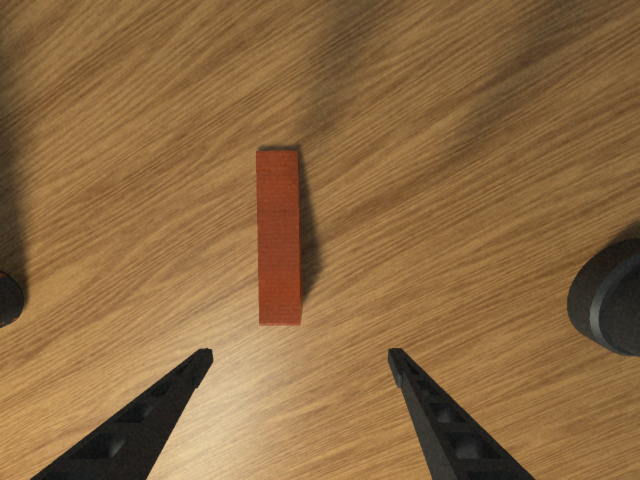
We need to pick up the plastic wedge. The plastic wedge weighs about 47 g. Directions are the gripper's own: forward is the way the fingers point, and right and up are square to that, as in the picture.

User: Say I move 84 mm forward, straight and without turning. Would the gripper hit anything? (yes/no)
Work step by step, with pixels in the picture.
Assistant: Path of the gripper's tip: [300, 354] to [308, 282]
Height above the table: 77 mm to -8 mm
After 77 mm, a finger hits the table at [361, 290].
Answer: yes

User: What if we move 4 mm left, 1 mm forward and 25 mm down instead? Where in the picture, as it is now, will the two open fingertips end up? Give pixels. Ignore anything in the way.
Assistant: [211, 395] and [376, 395]

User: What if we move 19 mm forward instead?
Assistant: [228, 330] and [378, 330]

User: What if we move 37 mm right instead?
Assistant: [290, 354] and [464, 354]

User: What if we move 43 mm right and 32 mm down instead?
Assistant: [302, 408] and [467, 408]
